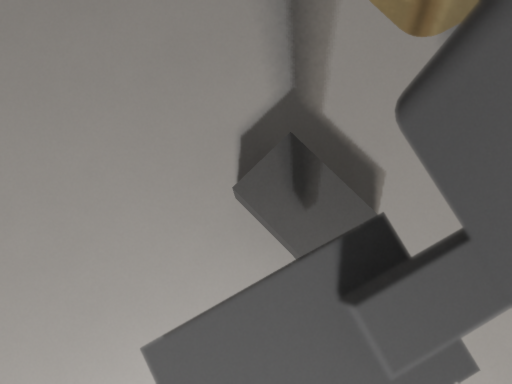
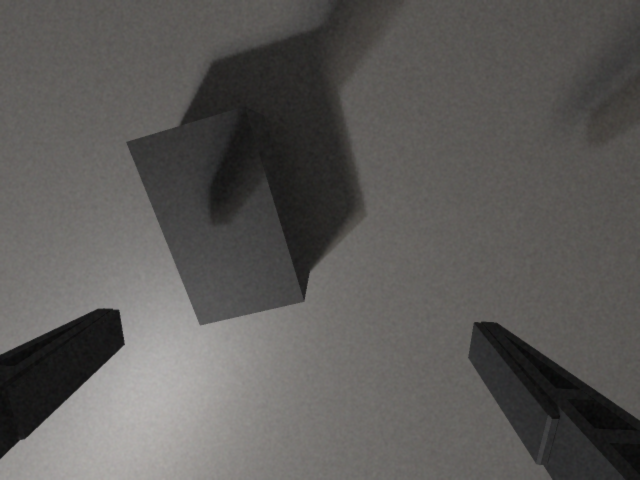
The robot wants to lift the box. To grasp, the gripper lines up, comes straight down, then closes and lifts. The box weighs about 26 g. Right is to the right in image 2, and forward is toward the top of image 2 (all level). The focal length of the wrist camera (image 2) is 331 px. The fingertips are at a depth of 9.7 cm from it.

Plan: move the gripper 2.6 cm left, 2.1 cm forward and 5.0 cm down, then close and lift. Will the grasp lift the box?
Yes

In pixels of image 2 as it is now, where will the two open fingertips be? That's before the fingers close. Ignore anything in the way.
[127, 220] and [367, 226]

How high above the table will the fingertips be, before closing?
1.4 cm

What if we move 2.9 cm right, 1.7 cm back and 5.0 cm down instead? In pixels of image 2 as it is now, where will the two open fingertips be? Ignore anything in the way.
[258, 304] and [487, 312]

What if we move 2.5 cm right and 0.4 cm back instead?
[207, 340] and [556, 353]

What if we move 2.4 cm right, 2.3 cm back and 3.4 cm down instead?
[239, 334] and [489, 343]
